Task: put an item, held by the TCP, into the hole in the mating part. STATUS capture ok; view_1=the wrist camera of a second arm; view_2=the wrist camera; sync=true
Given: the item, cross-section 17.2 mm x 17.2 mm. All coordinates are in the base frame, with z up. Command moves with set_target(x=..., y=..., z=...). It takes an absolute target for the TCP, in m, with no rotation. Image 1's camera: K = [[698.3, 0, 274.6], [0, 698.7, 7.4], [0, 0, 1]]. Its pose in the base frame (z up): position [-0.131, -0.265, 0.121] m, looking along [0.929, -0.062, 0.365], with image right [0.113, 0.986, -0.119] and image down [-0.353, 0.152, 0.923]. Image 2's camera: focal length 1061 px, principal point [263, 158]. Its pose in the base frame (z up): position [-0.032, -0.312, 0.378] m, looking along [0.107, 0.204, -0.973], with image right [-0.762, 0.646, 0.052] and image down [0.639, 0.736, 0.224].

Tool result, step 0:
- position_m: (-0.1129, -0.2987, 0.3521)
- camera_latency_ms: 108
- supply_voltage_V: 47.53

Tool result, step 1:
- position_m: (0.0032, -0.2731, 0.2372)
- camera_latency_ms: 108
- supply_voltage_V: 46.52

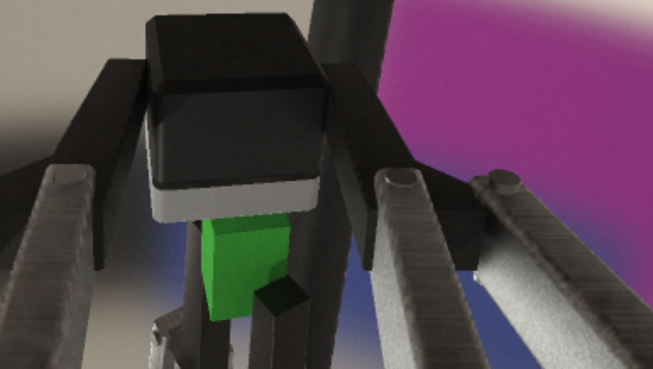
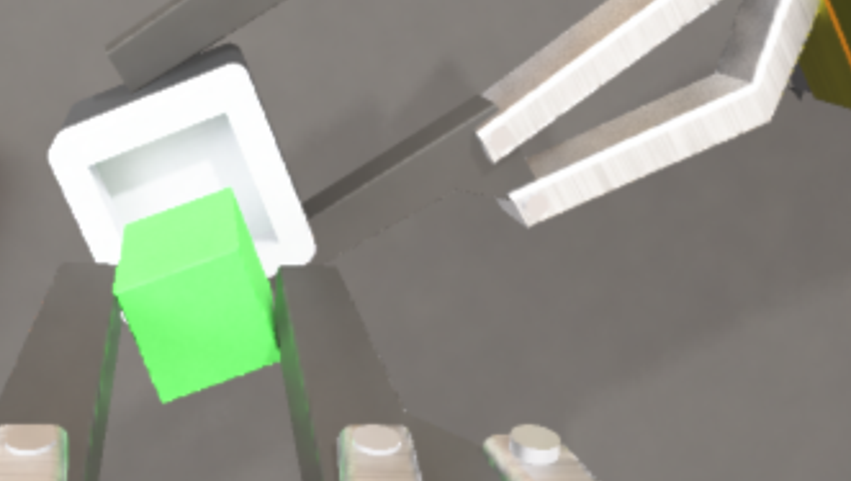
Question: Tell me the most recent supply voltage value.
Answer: 46.52 V
